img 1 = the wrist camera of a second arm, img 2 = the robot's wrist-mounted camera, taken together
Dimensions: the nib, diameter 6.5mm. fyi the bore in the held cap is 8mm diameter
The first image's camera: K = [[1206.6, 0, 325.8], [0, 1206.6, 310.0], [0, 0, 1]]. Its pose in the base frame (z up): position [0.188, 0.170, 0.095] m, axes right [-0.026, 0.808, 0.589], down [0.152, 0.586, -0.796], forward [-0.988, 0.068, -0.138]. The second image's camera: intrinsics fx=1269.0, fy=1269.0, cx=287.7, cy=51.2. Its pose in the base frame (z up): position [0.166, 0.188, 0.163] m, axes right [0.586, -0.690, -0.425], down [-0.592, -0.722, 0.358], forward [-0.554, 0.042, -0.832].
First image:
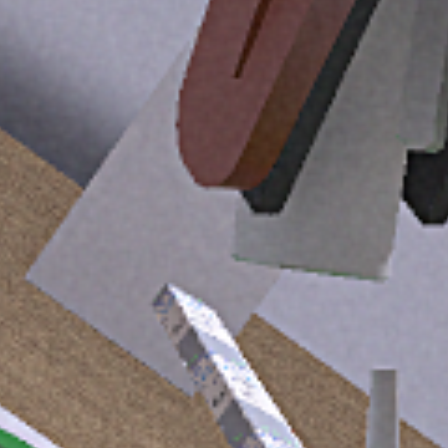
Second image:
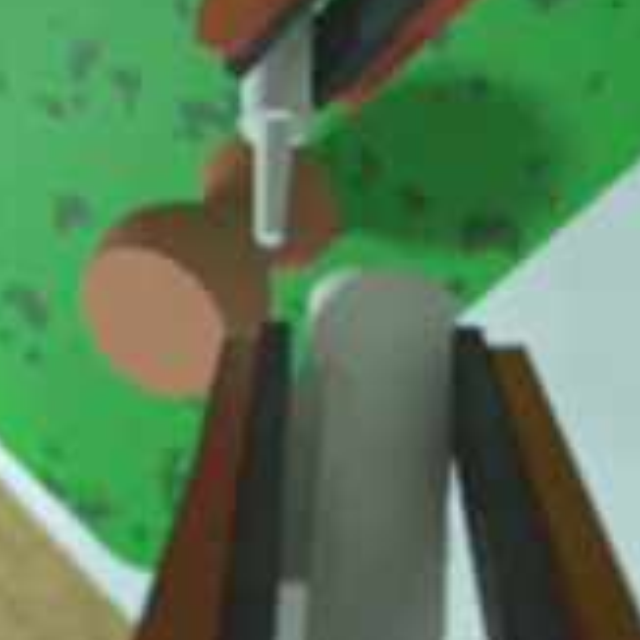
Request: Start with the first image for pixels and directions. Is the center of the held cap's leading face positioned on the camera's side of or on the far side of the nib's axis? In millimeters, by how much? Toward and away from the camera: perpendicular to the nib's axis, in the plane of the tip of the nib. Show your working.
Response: The first image: leading end at (308, 270), nib at (385, 369)
The second image: leading end at (382, 305), nib at (269, 238)
Let g be the gap along the axis, d the offset away from the first image's camera, and s the offset to the right in the first image
s ≈ -5.8 mm
In the first image it looks 6.7 mm out along the axis: 1.0 g + 0.07 d = 6.7
In the second image it looks 9.0 mm across the axis (right is positive): -0.55 d - 0.83 s = 9.0
Solving: g = 7.2 mm, d = -7.6 mm
Answer: camera's side, 7.6 mm
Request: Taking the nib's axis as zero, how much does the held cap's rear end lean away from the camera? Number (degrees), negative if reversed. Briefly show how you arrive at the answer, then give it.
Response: If it were straight, the held cap would be seen about 90° from end-on
It's seen about 89° from end-on
Its rear end leans 90 - 89 = 1° towards the camera, so its leading end points away from the camera
Answer: -1
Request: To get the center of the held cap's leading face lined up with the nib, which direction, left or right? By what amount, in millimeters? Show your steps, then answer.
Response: Leading end at (308, 270), nib at (385, 369)
Gap along the axis ≈ 7.3 mm
Pushed straight on, it lands at (305, 374)
Its miss has a component of 79.4 px left
Scale that way ≈ 13.65 px/mm
Offset = 79.4 / 13.65 = 5.8 mm
Answer: right, 5.8 mm
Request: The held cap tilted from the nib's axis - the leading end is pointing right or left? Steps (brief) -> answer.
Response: Leading end at (308, 270)
10 mm back along its center line: (329, 128)
If it were straight, that would be at (312, 127)
The difference has a component of 16.7 px right
At about 14.35 px/mm, that's 16.7 / 14.35 = 1.2 mm
Its rear end leans asin(1.2 / 10) = 7° that way, so its leading end points left
Answer: left
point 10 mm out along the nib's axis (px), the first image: (389, 238)
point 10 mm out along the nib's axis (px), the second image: (264, 349)
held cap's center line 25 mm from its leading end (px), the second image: (358, 636)
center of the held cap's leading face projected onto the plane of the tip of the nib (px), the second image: (381, 224)
